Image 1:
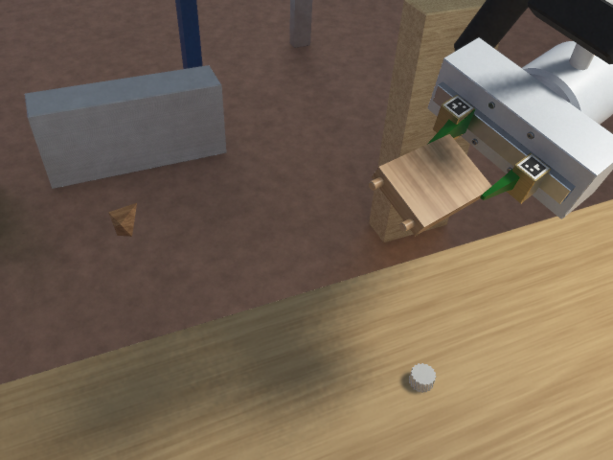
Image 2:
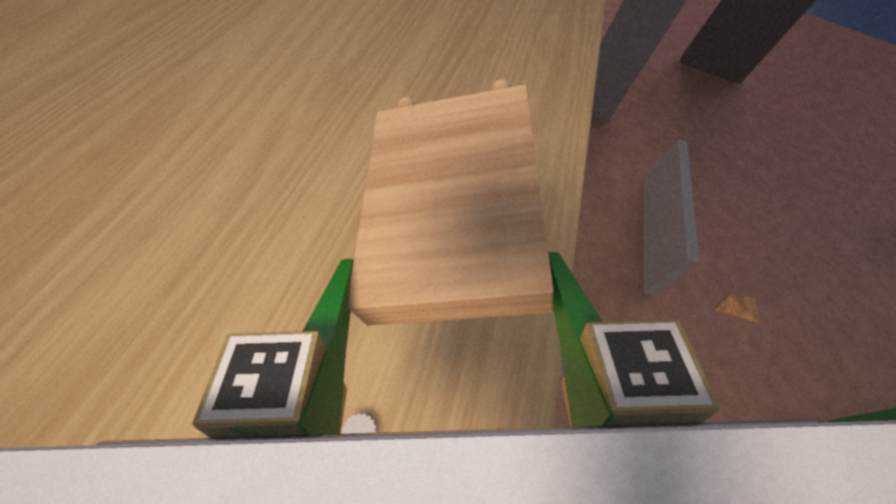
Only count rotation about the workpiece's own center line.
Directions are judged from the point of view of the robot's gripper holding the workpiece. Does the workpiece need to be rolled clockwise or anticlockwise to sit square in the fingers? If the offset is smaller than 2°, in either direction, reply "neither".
Clockwise
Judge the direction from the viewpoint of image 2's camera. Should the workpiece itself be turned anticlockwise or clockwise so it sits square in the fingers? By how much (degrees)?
11.6° clockwise
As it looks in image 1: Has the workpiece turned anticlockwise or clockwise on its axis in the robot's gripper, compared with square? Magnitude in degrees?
11.6° clockwise
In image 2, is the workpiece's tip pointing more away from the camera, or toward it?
Away
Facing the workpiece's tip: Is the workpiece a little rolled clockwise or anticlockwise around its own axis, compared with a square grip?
Clockwise
